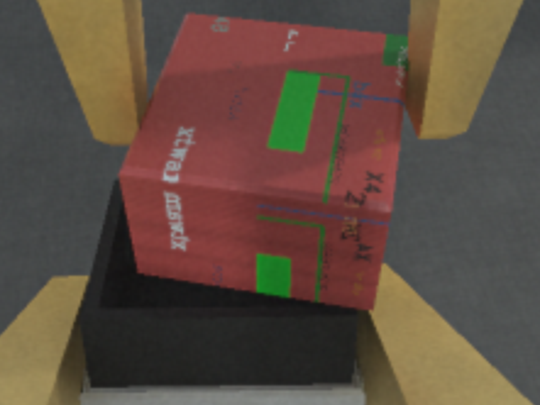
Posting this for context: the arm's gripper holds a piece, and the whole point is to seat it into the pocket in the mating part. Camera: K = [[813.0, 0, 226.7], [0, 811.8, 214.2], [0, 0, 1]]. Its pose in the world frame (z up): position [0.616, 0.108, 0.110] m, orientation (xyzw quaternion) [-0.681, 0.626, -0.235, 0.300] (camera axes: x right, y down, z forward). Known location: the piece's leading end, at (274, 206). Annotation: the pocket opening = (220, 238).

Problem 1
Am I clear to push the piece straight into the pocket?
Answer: Not yet. Swing the piece's back end 16° further from the camera, pivoting on its leading end. Roll it 12° anticlockwise, as seen from its back end. Shift the piece 7.7 mm to the left and 0.7 mm further from the camera. Then push it straight in.
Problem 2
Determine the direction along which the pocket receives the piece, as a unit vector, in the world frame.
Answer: [-0.21, 0.00, -0.98]
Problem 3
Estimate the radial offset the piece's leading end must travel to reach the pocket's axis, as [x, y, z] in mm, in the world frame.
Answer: [-0.2, 7.7, 0.0]
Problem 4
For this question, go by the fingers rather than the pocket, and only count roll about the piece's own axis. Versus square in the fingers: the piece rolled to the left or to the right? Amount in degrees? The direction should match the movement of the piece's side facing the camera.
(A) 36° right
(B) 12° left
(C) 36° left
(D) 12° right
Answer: B
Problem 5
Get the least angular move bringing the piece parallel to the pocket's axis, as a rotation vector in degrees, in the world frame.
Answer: [-2, 16, 0]
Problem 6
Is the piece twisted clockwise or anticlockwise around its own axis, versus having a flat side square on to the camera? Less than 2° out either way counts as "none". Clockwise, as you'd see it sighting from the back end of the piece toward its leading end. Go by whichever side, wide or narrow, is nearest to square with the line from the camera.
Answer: clockwise
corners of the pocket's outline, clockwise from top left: (125, 185), (319, 181), (339, 305), (97, 309)
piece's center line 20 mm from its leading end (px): (276, 96)
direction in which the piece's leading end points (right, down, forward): [0.04, 0.65, 0.76]
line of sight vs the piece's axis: 41°
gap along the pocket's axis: 5.6 mm
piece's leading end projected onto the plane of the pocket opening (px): (274, 239)
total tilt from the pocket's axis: 16°
